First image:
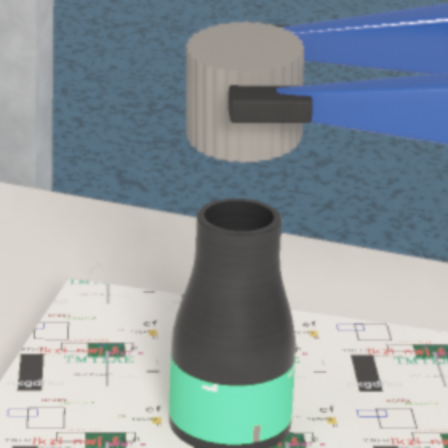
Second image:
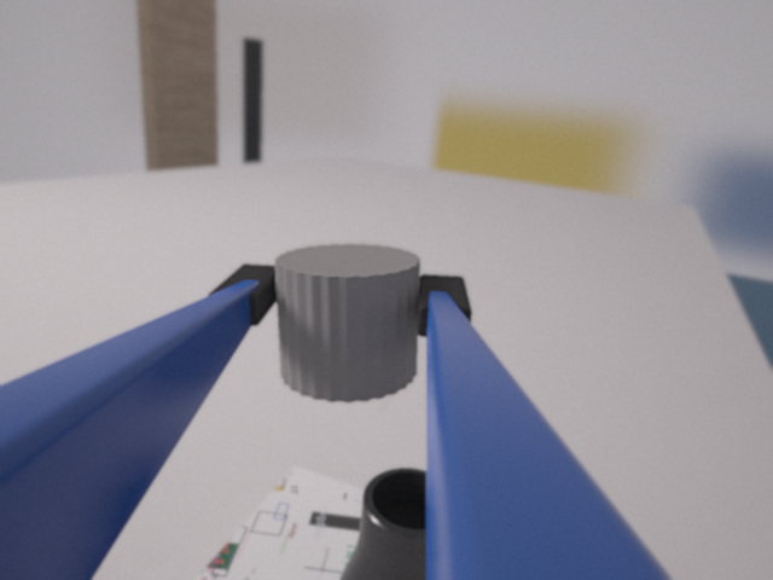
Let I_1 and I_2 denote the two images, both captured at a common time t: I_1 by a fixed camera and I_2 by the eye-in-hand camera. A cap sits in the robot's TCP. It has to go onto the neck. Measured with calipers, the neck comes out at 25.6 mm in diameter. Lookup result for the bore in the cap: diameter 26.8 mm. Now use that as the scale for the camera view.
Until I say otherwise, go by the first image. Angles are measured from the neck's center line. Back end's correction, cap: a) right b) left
a
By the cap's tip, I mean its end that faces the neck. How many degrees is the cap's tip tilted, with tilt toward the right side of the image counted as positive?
2°
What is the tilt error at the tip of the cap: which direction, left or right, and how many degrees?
Right, 2°
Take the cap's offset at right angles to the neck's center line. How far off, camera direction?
18.9 mm too close to the camera.
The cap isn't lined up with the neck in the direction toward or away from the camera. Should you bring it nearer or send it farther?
Farther
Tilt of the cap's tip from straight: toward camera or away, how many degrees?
Away, 5°
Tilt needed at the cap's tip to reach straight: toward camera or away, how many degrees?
Toward, 5°
